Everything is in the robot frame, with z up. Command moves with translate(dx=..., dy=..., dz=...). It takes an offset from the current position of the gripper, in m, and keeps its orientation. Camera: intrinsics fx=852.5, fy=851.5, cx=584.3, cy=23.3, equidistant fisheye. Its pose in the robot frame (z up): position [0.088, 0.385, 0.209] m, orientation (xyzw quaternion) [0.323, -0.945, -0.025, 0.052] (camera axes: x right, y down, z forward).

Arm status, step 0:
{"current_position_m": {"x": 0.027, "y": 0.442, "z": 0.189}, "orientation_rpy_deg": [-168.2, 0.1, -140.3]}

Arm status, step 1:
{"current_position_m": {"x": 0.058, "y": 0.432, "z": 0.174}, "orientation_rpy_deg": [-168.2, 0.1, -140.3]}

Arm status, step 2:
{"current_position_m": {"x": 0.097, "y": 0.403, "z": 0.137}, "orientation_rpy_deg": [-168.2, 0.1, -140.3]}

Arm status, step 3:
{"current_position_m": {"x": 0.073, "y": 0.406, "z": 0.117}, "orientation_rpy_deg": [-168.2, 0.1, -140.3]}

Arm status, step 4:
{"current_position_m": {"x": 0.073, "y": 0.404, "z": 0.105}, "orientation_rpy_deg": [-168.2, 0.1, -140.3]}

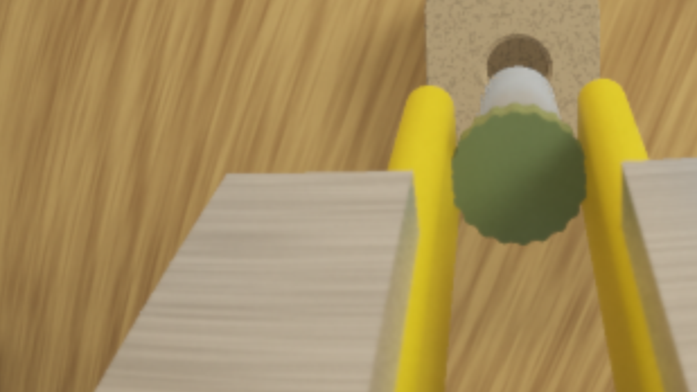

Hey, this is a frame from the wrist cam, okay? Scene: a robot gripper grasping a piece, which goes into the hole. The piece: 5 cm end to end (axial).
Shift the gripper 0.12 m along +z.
translate(dx=0.000, dy=0.000, dz=0.120)
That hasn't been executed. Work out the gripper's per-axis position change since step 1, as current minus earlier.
{"x": 0.015, "y": -0.028, "z": -0.069}
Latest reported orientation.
[-168.2, 0.1, -140.3]
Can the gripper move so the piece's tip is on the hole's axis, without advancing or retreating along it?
translate(dx=0.000, dy=0.000, dz=0.000)
